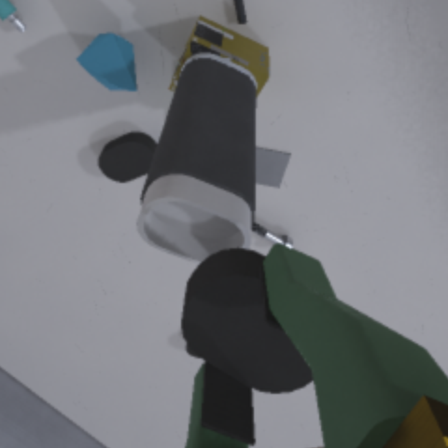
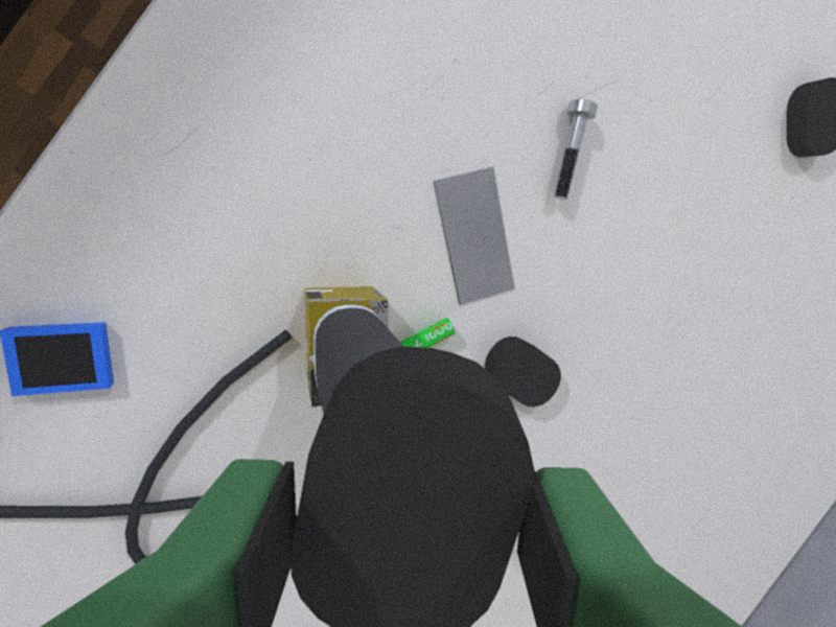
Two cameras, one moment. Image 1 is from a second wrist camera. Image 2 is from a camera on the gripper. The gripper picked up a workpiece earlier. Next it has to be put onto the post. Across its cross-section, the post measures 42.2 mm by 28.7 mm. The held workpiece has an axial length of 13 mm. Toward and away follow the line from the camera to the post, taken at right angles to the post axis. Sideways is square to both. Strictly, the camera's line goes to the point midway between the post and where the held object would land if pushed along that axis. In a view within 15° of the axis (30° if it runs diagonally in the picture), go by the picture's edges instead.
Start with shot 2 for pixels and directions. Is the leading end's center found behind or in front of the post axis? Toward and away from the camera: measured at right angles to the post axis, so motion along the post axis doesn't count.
In front
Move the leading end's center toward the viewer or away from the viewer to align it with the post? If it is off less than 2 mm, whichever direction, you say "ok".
Away
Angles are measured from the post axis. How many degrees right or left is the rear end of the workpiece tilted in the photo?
16° left.
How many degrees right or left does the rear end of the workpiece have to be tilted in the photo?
16° right.
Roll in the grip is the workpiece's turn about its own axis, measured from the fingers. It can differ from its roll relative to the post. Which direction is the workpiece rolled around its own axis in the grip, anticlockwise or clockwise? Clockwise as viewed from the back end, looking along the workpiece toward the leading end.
Clockwise
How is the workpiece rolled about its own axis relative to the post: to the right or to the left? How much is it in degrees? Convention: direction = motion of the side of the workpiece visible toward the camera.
11° right
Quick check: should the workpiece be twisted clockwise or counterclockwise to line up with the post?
counterclockwise
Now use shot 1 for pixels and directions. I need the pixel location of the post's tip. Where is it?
(193, 234)
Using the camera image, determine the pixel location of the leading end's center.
(255, 304)
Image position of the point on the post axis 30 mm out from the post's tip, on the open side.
(181, 309)
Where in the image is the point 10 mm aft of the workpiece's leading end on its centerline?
(257, 329)
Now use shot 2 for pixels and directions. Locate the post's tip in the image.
(414, 492)
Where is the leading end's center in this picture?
(409, 471)
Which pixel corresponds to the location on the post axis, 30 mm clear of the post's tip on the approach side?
(459, 587)
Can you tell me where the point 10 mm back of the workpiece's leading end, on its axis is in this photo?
(408, 510)
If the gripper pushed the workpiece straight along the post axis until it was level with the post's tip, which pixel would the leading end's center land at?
(380, 411)
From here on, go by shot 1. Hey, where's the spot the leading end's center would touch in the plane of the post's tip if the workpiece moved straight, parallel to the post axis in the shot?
(255, 240)
